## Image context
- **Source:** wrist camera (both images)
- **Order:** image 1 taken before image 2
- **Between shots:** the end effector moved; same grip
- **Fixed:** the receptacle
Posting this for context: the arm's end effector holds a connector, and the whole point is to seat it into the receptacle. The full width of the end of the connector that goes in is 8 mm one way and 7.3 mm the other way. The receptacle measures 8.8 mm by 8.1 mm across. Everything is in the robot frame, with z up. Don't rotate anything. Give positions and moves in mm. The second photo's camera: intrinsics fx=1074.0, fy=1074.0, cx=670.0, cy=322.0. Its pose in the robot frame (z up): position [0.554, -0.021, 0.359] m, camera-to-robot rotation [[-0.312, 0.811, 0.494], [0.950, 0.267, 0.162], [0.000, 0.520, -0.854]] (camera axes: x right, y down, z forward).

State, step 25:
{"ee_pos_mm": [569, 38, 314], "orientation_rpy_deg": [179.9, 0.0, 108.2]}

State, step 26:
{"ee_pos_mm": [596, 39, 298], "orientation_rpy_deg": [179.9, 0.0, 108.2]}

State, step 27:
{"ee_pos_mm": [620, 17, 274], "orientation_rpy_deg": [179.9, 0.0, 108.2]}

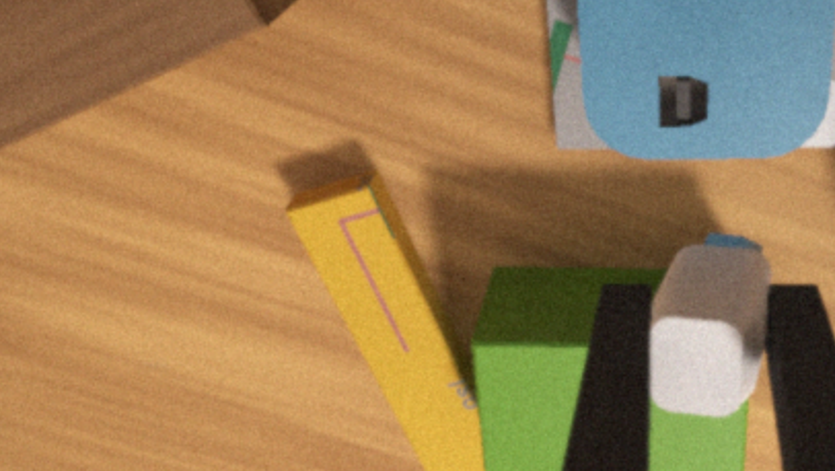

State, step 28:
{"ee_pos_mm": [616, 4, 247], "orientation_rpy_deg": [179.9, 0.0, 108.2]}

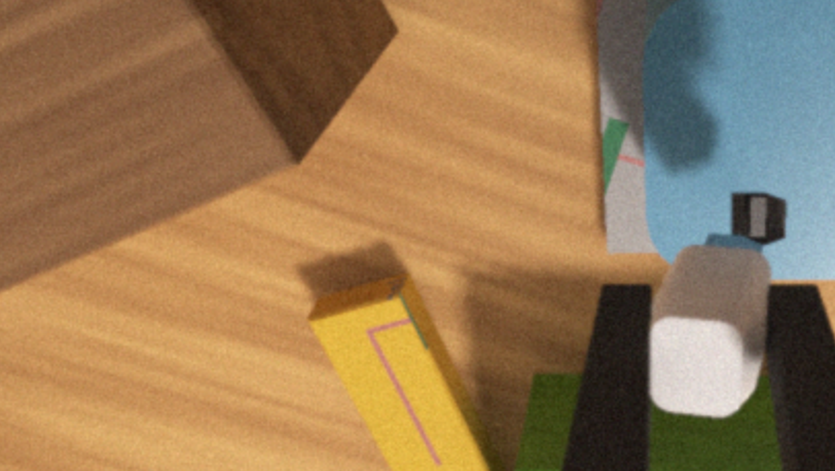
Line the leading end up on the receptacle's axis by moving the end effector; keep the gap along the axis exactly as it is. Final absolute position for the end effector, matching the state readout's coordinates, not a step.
[615, 8, 247]
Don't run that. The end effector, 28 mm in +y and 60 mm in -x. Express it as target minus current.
[-60, 28, 0]
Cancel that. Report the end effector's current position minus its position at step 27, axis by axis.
[-4, -13, -27]
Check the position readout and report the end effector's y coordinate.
4
